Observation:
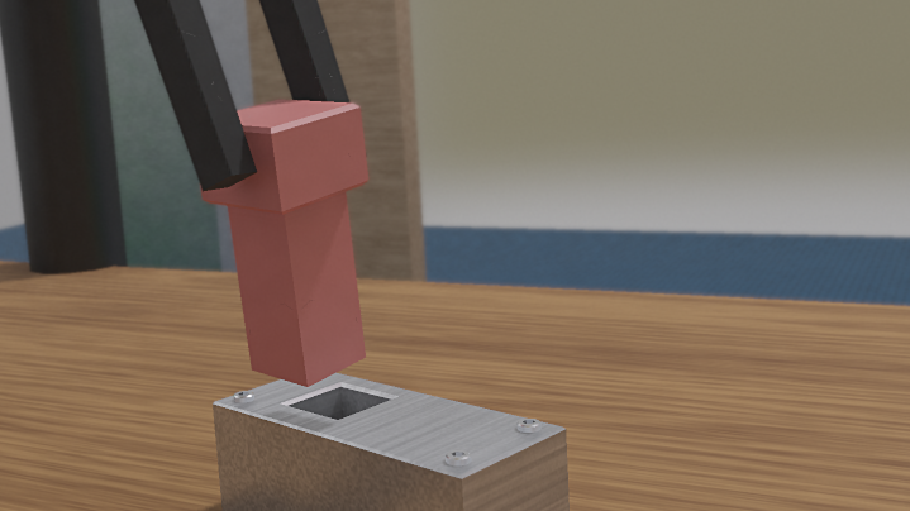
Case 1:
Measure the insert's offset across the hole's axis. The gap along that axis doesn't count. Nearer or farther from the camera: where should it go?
farther

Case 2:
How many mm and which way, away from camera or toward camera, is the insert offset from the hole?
12.5 mm toward the camera.

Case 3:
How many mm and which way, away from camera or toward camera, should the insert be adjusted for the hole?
12.5 mm away from the camera.

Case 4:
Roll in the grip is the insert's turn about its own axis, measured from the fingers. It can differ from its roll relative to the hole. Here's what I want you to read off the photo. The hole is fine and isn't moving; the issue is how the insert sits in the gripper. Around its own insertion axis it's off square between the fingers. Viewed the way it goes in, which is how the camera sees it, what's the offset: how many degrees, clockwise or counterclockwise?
4 degrees clockwise

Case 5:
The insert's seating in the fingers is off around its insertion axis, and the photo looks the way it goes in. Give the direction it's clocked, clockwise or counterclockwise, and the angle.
clockwise, 4°

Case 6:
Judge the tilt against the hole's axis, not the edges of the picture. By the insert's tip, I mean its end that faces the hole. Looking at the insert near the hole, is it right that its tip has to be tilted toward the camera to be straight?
Yes

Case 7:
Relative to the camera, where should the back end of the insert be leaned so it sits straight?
Away from the camera

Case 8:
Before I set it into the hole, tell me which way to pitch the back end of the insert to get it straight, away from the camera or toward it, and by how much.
Away from the camera by 6°

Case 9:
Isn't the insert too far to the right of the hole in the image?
No

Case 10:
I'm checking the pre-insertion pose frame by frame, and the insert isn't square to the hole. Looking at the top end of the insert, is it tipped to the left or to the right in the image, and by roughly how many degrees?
To the left, about 3°
